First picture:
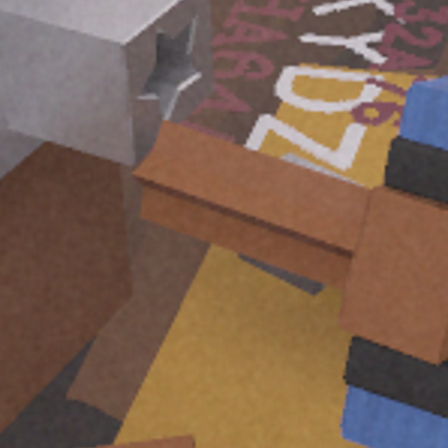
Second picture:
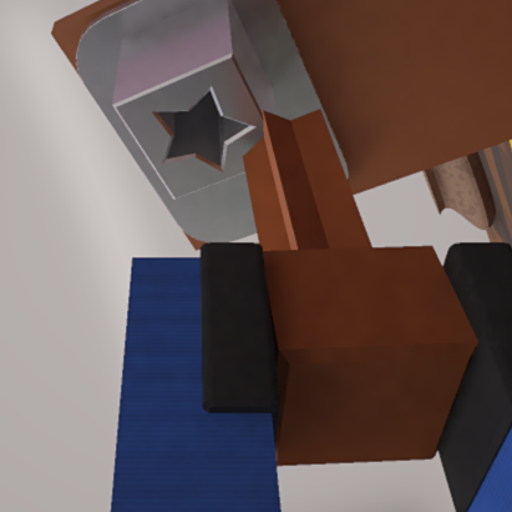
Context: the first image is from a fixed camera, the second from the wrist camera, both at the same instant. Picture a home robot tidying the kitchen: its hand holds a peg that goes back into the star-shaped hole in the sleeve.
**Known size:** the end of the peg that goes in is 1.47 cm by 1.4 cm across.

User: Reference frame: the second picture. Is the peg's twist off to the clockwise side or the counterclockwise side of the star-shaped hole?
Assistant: clockwise
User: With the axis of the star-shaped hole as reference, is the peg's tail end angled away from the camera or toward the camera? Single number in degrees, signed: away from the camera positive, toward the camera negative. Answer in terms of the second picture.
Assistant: -2
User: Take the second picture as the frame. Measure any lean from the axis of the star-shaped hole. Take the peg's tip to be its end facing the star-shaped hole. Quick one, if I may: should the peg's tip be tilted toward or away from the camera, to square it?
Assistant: Toward
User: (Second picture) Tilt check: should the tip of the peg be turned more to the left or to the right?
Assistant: right
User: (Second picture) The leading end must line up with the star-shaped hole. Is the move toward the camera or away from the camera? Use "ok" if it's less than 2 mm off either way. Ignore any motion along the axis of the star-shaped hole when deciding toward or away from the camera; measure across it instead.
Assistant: Toward
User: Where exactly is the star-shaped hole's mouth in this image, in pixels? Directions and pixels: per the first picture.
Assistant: (172, 68)
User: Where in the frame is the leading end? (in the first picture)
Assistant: (160, 166)
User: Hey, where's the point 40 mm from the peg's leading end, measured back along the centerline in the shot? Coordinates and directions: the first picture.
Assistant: (407, 252)
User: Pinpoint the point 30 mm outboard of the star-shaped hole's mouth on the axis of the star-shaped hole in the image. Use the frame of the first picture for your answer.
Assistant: (354, 119)
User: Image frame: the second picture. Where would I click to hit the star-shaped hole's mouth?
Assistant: (200, 133)
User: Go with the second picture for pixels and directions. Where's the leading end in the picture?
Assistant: (288, 142)
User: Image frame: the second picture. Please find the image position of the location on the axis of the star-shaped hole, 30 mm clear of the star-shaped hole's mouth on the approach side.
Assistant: (204, 265)
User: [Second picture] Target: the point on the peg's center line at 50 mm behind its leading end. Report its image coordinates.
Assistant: (362, 401)
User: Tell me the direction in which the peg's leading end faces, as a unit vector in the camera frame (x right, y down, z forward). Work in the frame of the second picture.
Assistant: [-0.05, -0.62, 0.78]
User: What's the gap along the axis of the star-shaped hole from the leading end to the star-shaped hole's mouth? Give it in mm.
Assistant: 1.6 mm
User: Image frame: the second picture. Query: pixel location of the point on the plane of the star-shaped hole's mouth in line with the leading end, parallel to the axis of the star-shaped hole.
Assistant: (287, 137)
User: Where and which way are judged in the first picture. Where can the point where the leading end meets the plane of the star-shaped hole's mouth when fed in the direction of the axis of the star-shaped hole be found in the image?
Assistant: (151, 163)
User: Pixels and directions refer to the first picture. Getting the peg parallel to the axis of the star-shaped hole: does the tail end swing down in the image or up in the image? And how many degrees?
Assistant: Up, 2°
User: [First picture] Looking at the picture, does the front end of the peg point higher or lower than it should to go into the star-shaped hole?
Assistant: higher
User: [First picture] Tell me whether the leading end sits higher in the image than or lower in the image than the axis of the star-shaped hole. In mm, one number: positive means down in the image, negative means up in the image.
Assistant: 13.9
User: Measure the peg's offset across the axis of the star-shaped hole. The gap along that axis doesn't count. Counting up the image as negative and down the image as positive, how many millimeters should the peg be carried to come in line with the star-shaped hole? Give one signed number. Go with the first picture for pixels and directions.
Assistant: -13.9 mm
